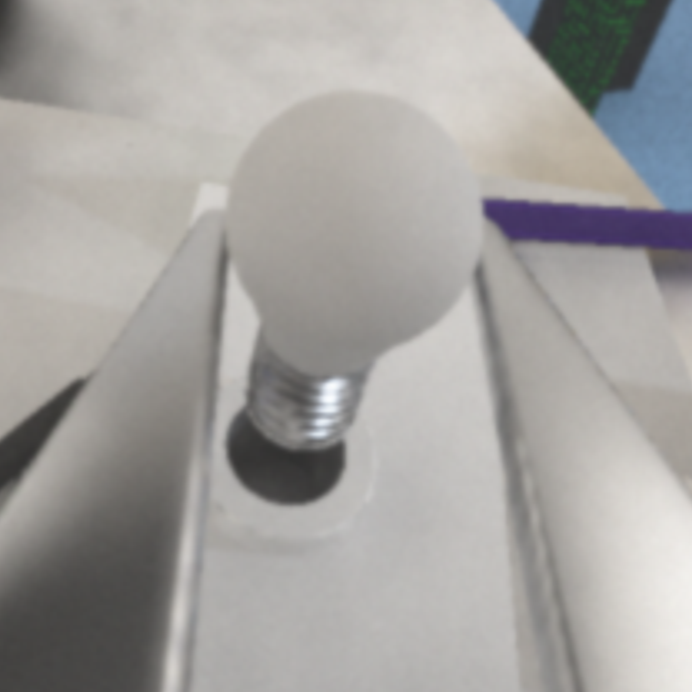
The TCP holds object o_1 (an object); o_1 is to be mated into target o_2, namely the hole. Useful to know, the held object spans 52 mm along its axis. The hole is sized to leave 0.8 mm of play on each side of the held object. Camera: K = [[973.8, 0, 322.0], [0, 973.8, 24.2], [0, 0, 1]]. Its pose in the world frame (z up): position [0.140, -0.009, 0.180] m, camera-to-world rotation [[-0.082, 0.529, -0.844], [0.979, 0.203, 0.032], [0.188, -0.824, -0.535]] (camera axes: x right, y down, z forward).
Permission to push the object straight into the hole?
Yes. It's lined up and straight, so push it straight in.
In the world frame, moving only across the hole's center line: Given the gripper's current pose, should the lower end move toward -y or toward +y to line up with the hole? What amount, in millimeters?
0.1 mm -y
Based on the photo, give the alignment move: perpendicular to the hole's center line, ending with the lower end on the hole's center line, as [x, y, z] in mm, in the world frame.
[0.2, -0.1, 0.0]
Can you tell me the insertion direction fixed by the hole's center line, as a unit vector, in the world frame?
[0.00, 0.00, -1.00]
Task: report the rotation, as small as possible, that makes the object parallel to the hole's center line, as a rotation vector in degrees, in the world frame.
[0, 0, 0]
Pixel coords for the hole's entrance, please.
[286, 447]
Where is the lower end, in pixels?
[300, 399]
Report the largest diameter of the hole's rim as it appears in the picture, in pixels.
124
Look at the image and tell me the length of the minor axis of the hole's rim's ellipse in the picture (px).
110
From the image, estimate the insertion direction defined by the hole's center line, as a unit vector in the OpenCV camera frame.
[-0.19, 0.82, 0.53]
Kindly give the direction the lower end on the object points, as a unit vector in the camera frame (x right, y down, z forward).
[-0.19, 0.82, 0.54]
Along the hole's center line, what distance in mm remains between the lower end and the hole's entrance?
11.3 mm
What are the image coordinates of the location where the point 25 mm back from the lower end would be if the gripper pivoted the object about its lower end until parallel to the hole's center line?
[334, 281]
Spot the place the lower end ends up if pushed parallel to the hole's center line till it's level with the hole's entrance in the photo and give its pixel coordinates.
[287, 446]
